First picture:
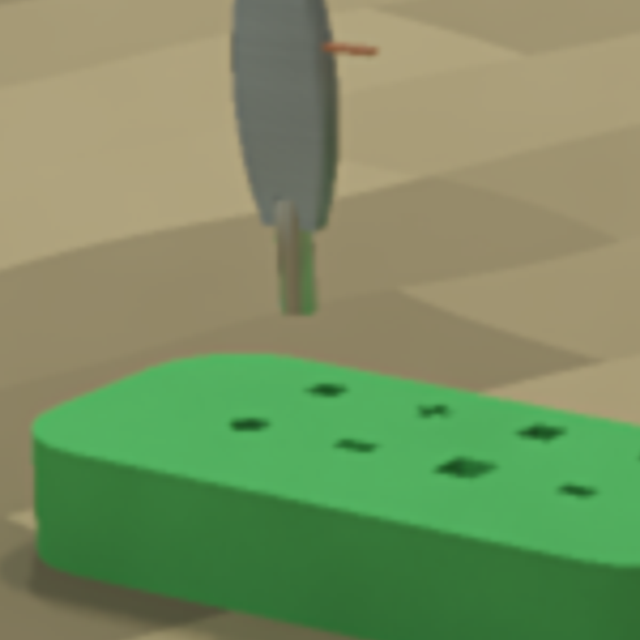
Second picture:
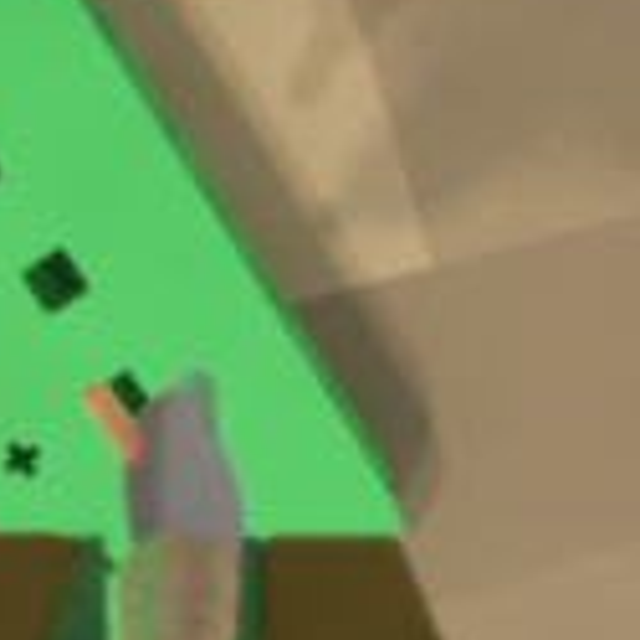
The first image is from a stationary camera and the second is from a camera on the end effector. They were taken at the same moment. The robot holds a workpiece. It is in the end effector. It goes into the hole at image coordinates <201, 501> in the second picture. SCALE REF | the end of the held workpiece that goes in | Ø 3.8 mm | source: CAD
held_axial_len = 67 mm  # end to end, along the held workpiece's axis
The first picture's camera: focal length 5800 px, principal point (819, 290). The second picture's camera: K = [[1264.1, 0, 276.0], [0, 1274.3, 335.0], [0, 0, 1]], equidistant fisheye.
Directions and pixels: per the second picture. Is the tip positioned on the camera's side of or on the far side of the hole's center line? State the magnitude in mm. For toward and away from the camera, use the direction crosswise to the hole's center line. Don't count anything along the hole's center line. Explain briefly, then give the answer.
The second picture: tip at (196, 390), hole at (201, 501)
The first picture: tip at (299, 311), hole at (249, 424)
Let g be the gap along the axis, d the offset away from the second picture's camera, and s the offset to the right in the second picture
s ≈ -2.2 mm
In the second picture it looks -9.4 mm out along the axis: 0.38 g + 0.93 d + 0.02 s = -9.4
In the first picture it looks 11.0 mm out along the axis: 0.95 g + 0.3 d - 0.06 s = 11.0
Solving: g = 16.8 mm, d = -16.9 mm
So: 16.9 mm to the camera's side

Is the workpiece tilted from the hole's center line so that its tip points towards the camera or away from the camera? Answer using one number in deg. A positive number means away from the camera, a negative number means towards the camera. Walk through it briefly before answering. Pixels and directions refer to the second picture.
If it were straight, the workpiece would be seen about 17° from end-on
It's seen about 18° from end-on
Its tail end leans 18 - 17 = 1° away from the camera, so its tip points towards the camera
So: -1

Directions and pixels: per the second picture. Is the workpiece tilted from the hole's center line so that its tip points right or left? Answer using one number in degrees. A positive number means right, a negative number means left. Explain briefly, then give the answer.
Tip at (196, 390)
30 mm back along its center line: (183, 538)
If it were straight, that would be at (168, 528)
The difference has a component of 16.2 px right
At about 15.69 px/mm, that's 16.2 / 15.69 = 1.0 mm
Its tail end leans asin(1.0 / 30) = 2° that way, so its tip points left
So: -2
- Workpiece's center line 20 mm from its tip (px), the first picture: (287, 115)
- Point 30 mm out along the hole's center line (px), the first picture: (241, 140)
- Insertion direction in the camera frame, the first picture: [0.00, 0.96, 0.29]
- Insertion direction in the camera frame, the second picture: [0.00, -0.25, 0.97]
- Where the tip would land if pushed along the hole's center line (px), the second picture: (207, 340)
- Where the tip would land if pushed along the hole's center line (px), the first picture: (303, 472)
